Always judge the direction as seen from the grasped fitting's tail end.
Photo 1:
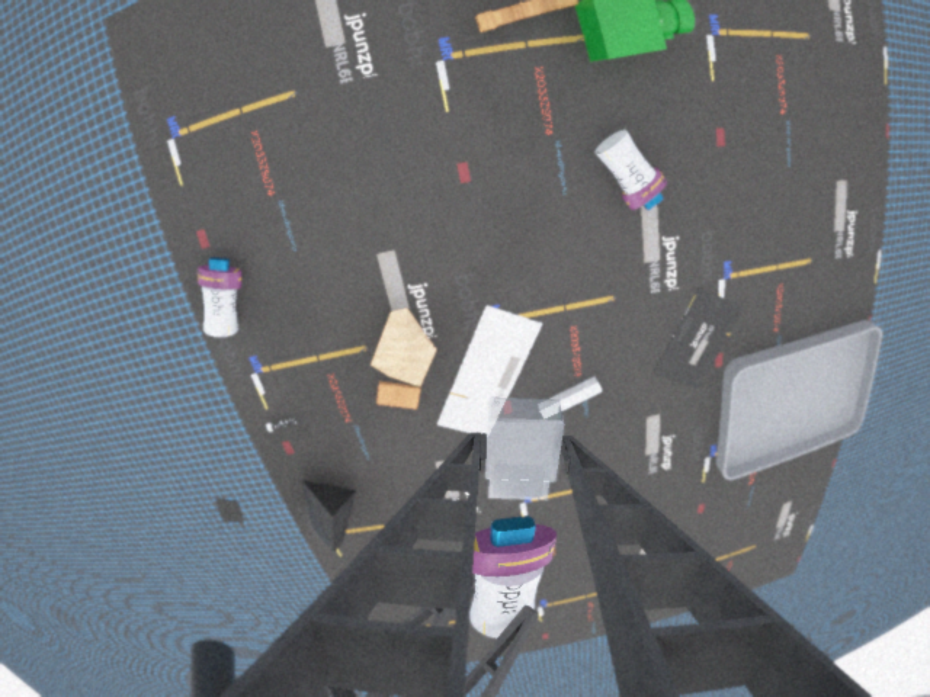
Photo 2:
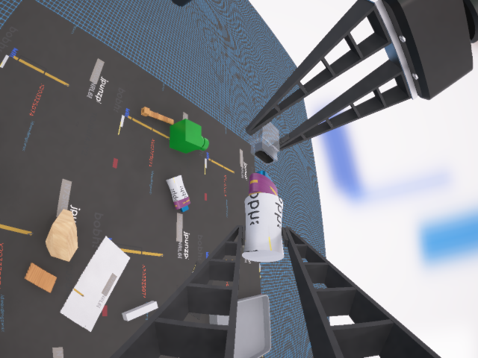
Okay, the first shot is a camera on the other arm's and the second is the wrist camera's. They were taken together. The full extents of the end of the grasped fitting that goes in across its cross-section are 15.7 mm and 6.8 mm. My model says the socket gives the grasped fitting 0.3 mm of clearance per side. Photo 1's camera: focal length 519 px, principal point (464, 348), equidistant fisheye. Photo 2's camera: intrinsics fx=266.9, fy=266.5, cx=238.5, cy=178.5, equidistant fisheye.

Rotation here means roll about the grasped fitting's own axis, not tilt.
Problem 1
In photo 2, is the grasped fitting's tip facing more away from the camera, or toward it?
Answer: Away
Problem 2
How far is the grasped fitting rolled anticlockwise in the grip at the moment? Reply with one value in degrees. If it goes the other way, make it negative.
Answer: +28
